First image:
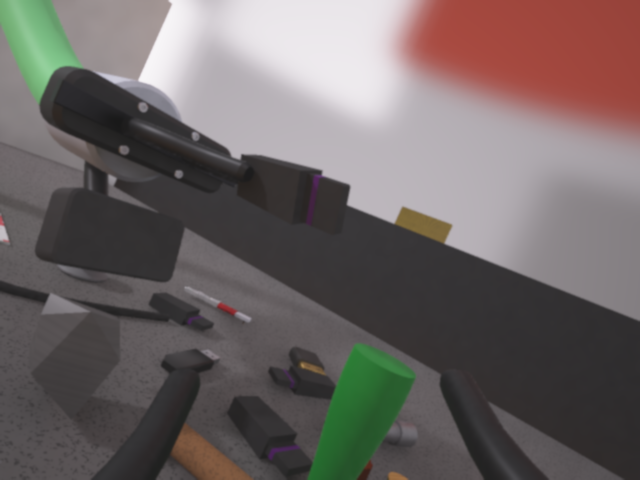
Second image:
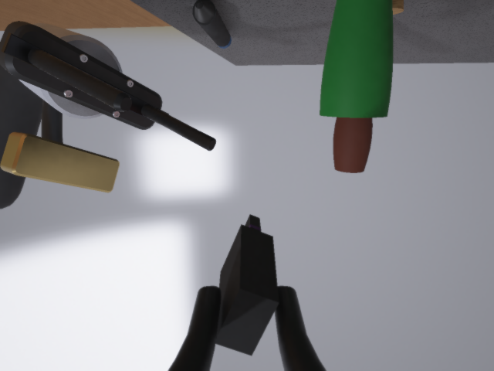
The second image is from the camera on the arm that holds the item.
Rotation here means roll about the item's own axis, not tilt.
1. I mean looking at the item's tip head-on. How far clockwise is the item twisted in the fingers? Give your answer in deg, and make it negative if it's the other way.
-22
